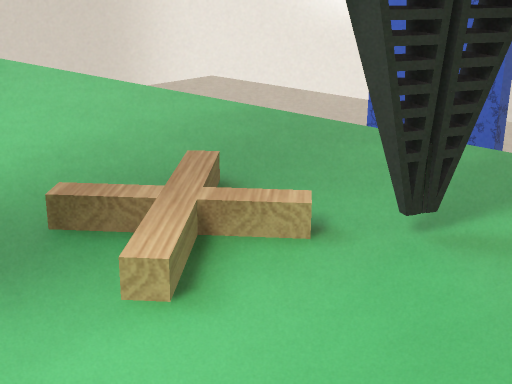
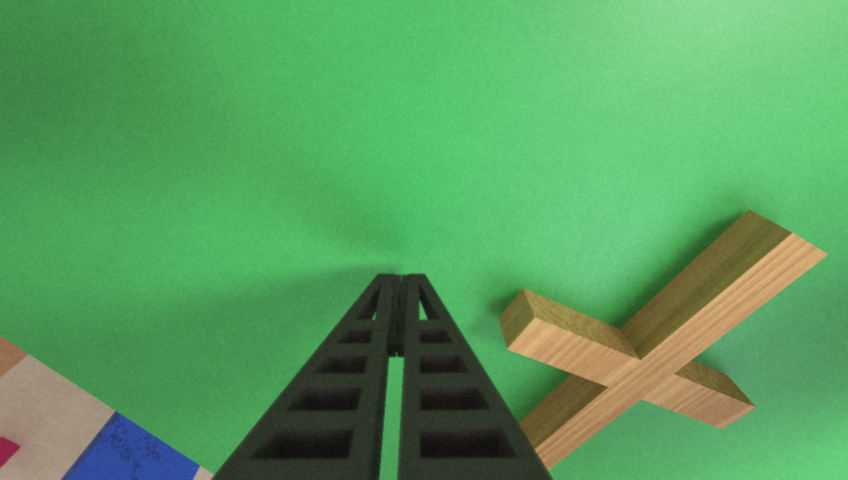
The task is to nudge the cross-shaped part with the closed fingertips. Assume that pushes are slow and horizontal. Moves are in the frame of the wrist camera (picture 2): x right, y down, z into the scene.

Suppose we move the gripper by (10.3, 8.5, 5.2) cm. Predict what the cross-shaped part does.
It slides, and turns counterclockwise by about 55° (seen from above).

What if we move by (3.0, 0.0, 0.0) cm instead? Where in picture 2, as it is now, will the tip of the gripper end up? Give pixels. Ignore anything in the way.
(497, 279)
